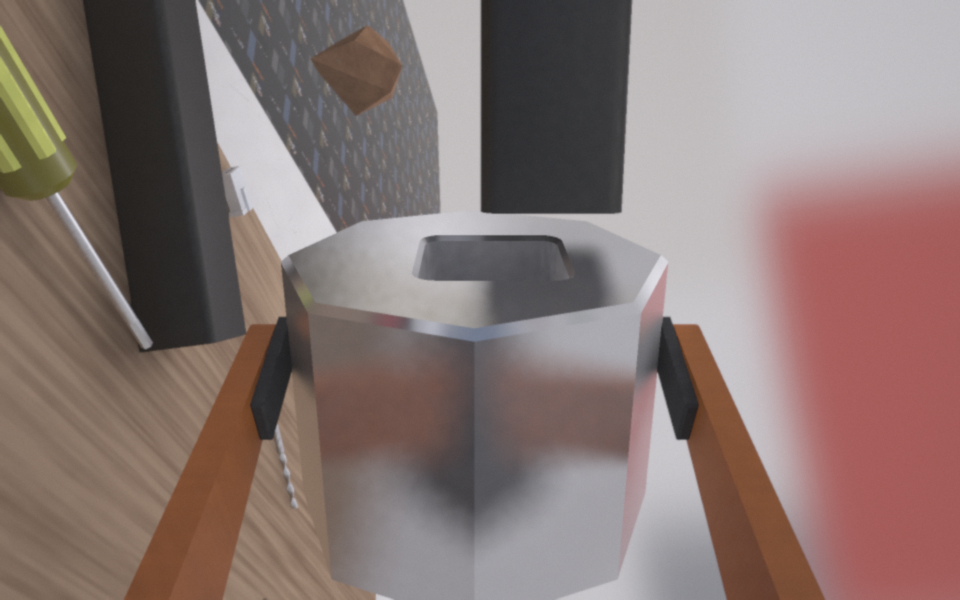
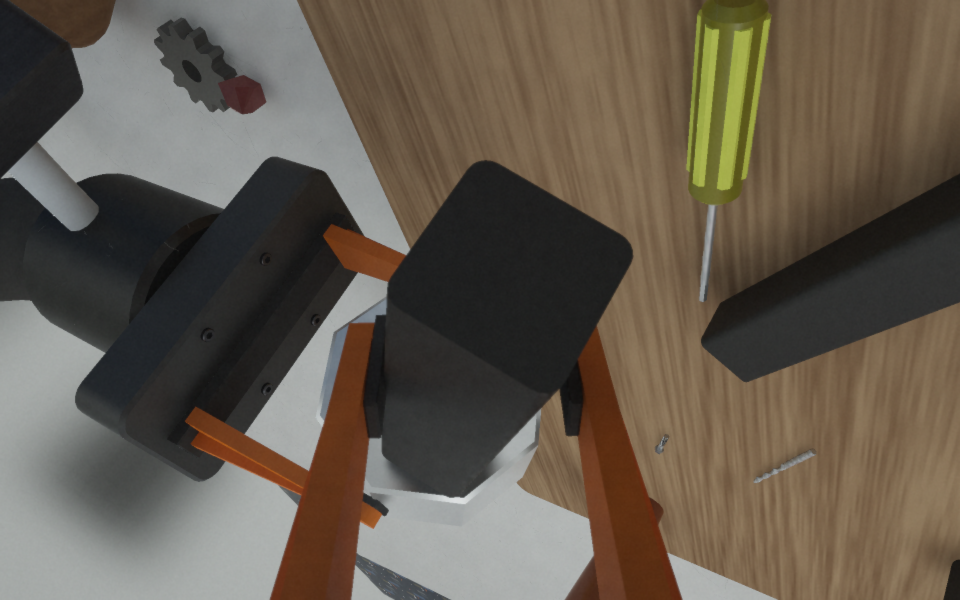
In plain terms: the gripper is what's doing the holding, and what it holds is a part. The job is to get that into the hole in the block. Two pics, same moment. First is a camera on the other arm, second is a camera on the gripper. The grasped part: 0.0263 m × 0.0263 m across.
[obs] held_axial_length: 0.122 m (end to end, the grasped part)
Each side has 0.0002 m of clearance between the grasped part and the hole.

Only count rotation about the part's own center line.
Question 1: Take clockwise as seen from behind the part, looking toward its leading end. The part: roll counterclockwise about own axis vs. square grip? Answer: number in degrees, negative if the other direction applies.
-31
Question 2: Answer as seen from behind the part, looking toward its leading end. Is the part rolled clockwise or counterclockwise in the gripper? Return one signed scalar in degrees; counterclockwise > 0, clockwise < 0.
-31
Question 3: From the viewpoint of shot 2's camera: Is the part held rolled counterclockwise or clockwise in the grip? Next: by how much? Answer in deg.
clockwise, 31°
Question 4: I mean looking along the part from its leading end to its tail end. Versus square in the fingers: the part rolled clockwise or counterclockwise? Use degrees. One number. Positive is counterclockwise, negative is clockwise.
+31
